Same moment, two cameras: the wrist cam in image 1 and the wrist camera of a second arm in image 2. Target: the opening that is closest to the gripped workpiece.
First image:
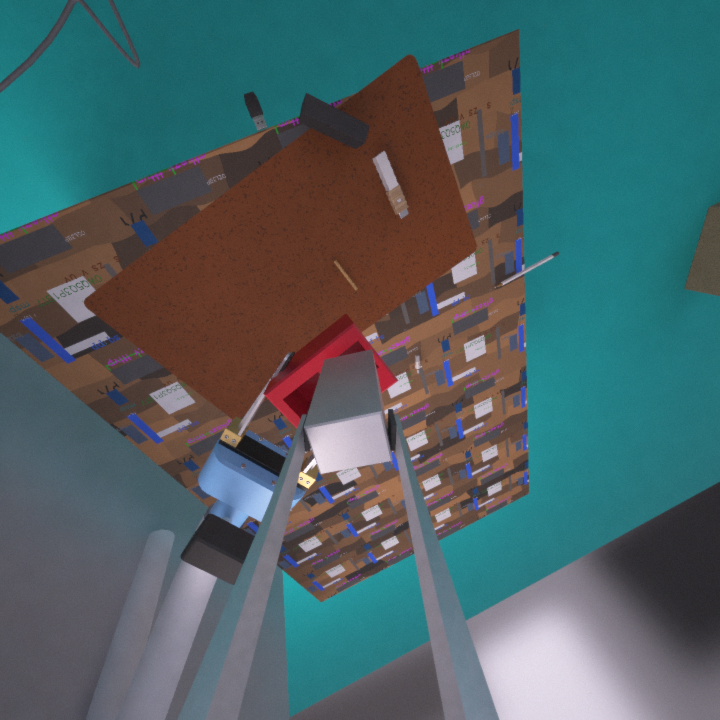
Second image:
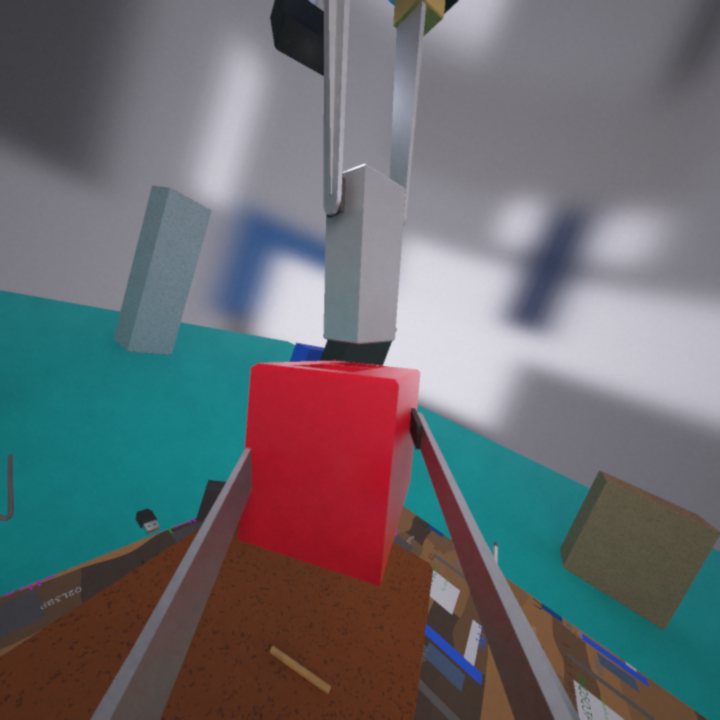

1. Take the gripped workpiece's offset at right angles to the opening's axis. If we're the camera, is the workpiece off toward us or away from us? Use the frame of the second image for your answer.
away from us
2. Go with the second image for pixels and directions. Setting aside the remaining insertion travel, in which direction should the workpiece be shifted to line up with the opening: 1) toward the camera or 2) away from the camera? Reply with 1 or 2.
1
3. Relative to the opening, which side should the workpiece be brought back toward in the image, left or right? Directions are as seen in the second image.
Right
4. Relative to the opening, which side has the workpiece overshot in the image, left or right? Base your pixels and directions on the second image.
Left
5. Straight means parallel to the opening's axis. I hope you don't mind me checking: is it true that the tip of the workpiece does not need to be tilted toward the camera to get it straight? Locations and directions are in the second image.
No
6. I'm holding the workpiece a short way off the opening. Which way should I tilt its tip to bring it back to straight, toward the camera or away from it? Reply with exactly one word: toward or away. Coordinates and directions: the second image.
toward
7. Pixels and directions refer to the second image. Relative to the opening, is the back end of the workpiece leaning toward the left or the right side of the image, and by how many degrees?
Toward the left side, 2 degrees
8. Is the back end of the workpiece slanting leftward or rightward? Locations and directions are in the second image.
It slants leftward.
